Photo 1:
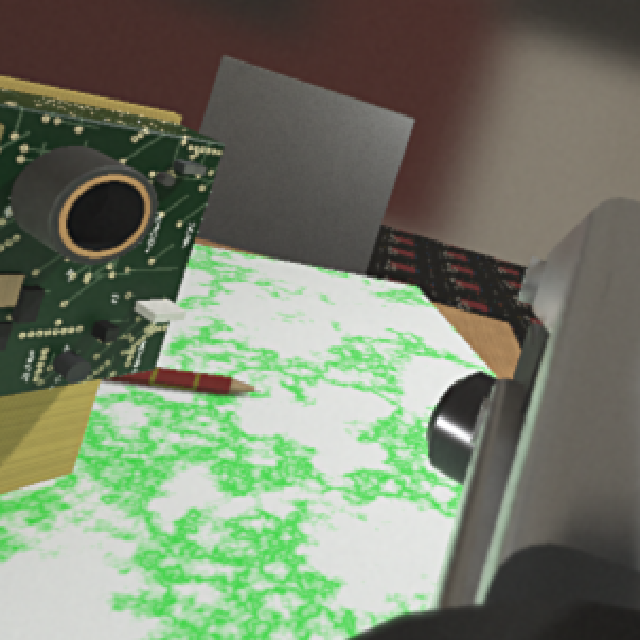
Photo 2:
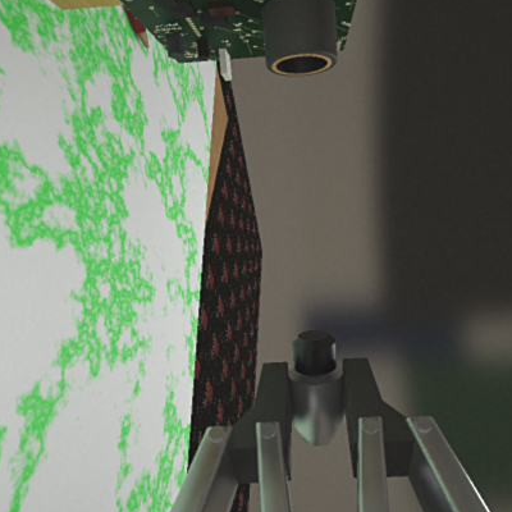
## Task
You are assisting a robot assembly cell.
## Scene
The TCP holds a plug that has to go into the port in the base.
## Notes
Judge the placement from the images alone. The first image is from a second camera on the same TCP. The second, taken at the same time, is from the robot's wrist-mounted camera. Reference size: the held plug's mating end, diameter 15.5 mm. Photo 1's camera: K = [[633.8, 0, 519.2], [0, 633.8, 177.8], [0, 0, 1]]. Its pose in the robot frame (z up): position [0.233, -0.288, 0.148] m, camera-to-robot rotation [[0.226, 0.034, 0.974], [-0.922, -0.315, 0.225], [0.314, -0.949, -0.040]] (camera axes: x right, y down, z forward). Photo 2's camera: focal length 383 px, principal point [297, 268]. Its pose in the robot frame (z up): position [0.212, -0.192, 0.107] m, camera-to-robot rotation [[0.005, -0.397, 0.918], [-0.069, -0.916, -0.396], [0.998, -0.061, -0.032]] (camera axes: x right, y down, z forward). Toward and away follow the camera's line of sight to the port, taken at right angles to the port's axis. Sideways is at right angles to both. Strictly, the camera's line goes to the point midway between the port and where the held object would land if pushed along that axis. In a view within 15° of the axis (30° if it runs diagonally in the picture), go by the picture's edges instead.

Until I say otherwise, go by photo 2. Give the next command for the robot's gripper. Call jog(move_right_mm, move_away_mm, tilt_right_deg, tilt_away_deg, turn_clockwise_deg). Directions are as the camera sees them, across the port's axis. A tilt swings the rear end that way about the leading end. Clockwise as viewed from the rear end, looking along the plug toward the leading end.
jog(1.5, -3.2, 0, 0, 0)
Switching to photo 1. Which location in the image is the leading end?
[448, 412]
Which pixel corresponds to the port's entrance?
[107, 216]
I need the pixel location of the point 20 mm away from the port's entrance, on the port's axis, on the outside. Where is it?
[165, 249]
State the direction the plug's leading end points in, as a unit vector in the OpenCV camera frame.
[-0.85, -0.30, 0.44]
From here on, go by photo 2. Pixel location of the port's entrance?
[301, 65]
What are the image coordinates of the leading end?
[313, 335]
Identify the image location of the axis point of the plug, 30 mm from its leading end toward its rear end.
[318, 412]
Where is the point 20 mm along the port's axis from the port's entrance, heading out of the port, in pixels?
[305, 133]
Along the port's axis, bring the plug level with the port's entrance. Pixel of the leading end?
[297, 69]
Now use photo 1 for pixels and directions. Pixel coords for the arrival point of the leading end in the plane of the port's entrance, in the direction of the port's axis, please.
[120, 223]
